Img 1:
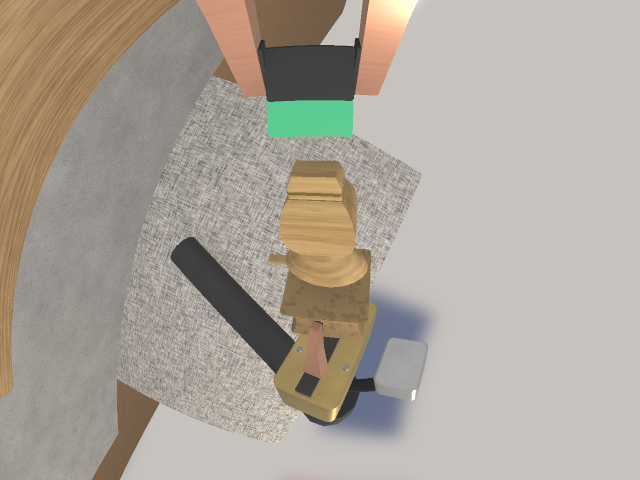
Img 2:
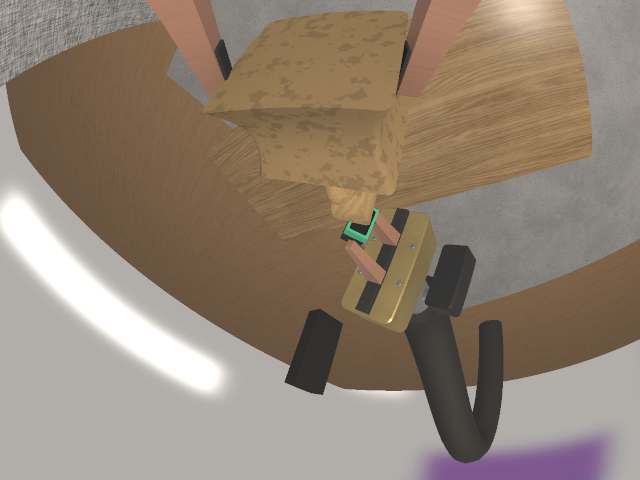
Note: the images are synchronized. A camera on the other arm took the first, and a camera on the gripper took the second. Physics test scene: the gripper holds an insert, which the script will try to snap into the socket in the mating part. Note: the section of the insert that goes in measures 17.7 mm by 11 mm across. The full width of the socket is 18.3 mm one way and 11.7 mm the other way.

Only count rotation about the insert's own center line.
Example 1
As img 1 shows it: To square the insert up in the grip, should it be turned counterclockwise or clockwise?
Clockwise
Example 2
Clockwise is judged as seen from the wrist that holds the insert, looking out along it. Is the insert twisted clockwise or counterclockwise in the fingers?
Clockwise
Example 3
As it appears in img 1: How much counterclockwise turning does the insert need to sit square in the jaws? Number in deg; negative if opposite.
-16
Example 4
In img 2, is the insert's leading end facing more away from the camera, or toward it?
Away
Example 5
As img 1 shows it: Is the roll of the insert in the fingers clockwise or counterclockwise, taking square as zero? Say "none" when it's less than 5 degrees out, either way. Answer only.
Counterclockwise
